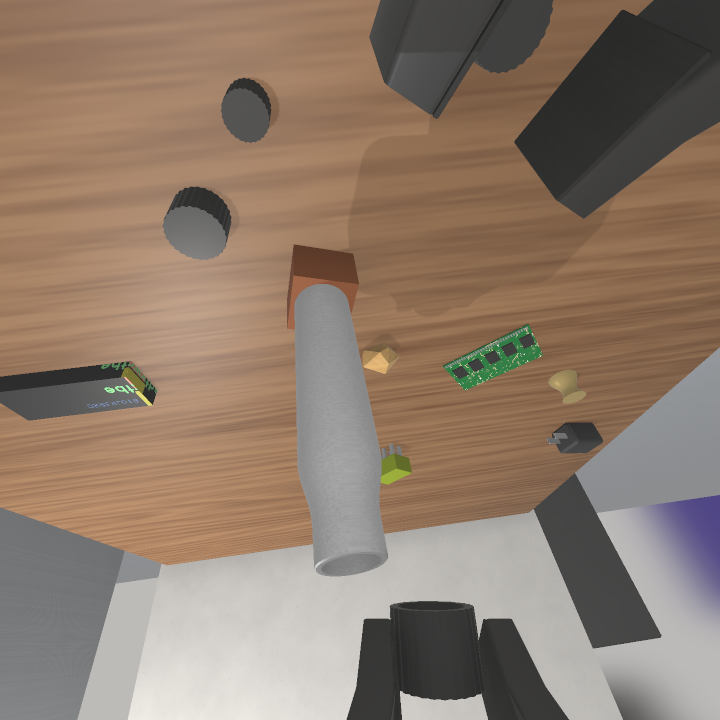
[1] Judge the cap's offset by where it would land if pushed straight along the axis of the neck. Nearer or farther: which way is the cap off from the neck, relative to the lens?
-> Farther
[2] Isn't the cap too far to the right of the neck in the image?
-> Yes
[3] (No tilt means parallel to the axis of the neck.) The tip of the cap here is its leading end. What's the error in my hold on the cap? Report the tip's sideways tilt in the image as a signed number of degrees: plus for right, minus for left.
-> 9°
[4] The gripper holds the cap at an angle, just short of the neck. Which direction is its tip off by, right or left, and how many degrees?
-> Right, 9 degrees
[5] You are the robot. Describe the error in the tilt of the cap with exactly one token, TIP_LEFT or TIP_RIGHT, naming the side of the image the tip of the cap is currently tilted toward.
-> TIP_RIGHT
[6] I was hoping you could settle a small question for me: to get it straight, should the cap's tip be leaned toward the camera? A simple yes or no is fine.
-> No
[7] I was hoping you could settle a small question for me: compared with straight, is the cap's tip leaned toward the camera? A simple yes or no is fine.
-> Yes
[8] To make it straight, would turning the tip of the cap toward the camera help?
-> No
